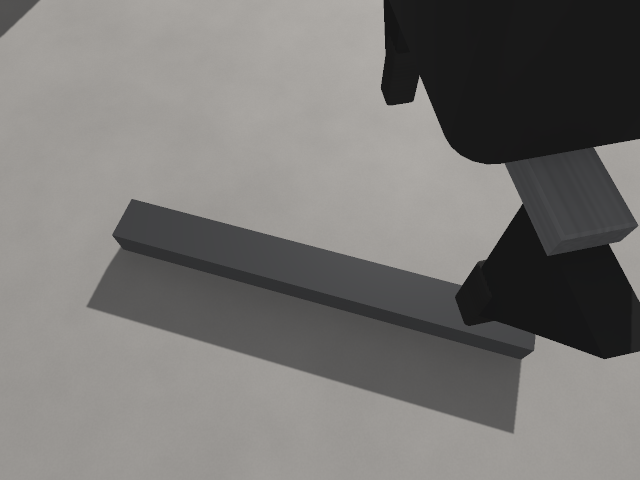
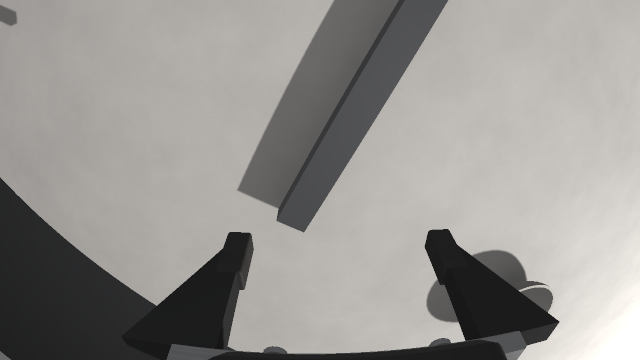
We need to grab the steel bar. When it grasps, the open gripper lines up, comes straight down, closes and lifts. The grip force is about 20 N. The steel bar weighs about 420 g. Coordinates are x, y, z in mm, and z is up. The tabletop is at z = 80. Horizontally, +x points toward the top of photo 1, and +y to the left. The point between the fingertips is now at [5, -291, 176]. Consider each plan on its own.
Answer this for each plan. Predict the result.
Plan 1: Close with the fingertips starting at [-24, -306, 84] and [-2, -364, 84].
It slips out as the fingers close.
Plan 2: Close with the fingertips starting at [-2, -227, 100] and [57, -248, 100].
The fingers miss it, and close on air.
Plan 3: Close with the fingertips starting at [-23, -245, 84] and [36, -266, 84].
It's held firmly, and lifts cleanly.
